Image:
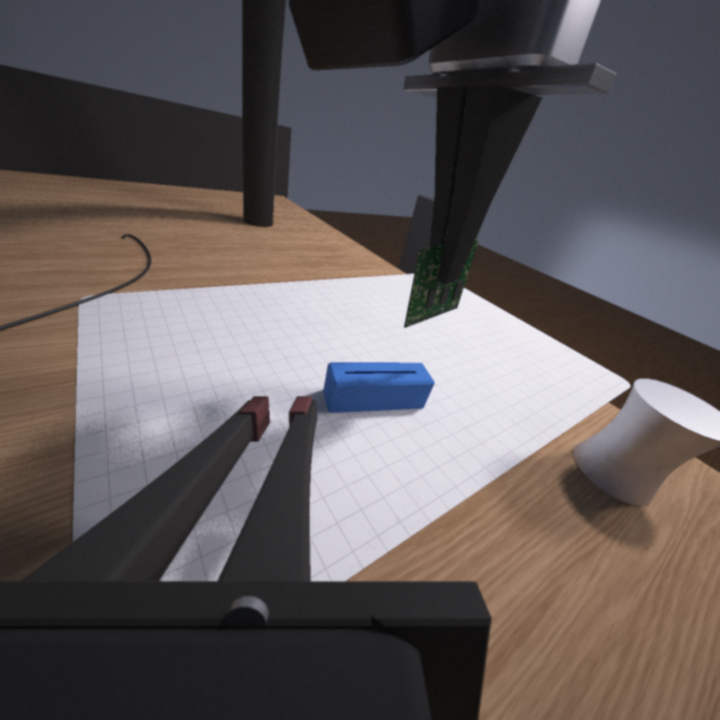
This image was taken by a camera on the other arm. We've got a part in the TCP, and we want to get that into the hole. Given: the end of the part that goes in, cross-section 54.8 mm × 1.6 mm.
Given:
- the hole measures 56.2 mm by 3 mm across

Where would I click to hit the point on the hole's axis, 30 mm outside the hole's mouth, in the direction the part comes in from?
(392, 338)
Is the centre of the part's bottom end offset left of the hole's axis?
no
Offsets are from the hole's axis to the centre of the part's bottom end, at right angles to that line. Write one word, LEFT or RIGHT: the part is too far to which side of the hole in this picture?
RIGHT
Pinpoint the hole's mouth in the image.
(381, 372)
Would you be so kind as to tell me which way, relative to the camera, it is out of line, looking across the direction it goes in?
Away from the camera
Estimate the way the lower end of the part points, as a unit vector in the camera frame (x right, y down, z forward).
[-0.08, 0.80, 0.59]
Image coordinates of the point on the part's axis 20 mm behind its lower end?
(439, 289)
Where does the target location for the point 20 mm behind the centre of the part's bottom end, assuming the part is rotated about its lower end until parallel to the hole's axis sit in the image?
(442, 290)
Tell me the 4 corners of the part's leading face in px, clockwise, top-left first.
(404, 327), (455, 307), (457, 308), (405, 328)
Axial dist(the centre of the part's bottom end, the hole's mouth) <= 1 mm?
no
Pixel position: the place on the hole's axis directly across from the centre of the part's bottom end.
(398, 317)
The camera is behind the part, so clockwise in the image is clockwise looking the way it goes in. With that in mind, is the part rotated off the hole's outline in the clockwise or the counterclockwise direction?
It's rotated off in the counterclockwise direction.
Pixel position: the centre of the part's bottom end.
(432, 317)
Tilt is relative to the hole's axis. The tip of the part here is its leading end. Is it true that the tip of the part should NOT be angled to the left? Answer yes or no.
no
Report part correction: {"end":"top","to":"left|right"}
{"end":"top","to":"right"}
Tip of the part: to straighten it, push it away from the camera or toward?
Toward
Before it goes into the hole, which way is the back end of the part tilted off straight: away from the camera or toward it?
The back end is tilted 2.3° toward the camera.
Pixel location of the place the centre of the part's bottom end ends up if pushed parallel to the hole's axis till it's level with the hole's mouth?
(412, 370)
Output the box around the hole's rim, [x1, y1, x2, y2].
[344, 370, 416, 374]
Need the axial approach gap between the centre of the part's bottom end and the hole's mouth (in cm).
4.58 cm
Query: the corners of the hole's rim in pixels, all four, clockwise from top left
(344, 371), (415, 370), (416, 373), (345, 374)
